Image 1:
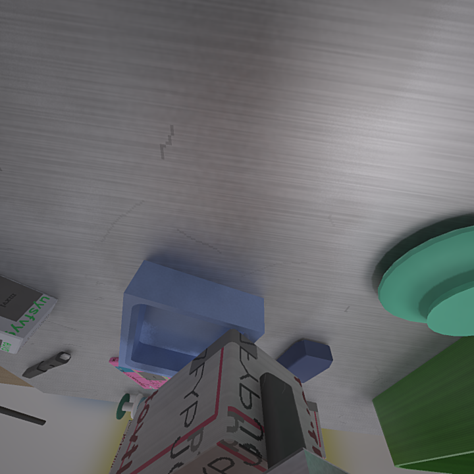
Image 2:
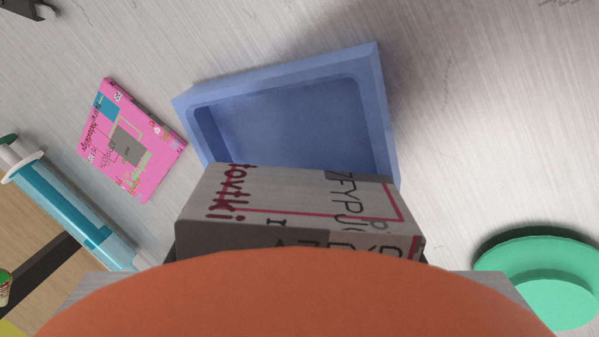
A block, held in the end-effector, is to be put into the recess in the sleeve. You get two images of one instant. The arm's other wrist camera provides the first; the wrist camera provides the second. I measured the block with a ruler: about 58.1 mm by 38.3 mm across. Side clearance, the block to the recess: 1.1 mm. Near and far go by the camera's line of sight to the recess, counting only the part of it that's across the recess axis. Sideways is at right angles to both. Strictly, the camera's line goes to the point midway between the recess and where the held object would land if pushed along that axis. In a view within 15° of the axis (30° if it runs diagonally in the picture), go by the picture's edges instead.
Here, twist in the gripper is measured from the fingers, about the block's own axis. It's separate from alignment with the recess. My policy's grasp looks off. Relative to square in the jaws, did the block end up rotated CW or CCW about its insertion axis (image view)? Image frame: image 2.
CW

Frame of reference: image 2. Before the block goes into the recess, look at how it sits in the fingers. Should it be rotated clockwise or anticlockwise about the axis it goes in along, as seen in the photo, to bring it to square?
It should be rotated anticlockwise.

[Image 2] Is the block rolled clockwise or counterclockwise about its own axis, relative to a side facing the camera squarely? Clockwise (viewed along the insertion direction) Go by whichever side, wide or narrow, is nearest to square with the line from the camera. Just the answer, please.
Clockwise

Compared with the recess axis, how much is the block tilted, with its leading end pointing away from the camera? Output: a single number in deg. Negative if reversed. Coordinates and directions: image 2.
16.1

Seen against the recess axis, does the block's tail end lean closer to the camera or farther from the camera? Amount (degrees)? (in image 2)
Closer, 16.1 deg

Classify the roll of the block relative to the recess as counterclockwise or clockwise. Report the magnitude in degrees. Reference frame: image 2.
Clockwise, 21.2 deg

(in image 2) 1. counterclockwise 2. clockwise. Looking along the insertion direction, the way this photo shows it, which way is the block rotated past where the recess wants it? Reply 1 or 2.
2

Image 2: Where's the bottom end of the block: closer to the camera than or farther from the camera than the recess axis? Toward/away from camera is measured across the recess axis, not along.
Farther

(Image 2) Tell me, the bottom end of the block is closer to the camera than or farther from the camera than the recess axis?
Farther
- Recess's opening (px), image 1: [178, 352]
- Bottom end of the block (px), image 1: [217, 393]
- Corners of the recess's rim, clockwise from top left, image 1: [138, 305], [246, 335], [202, 381], [128, 365]
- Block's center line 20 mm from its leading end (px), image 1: [210, 458]
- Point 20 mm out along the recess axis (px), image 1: [162, 408]
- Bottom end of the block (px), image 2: [296, 219]
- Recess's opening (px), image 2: [281, 151]
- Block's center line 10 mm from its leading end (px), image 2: [296, 237]
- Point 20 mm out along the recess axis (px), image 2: [258, 185]
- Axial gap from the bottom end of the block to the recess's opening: 12.8 mm
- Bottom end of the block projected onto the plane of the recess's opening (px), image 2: [306, 196]
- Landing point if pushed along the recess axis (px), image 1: [221, 360]

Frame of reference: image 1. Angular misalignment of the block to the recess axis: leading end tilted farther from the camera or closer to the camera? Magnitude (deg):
Farther, 20.0 deg

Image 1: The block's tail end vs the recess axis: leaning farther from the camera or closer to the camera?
Closer
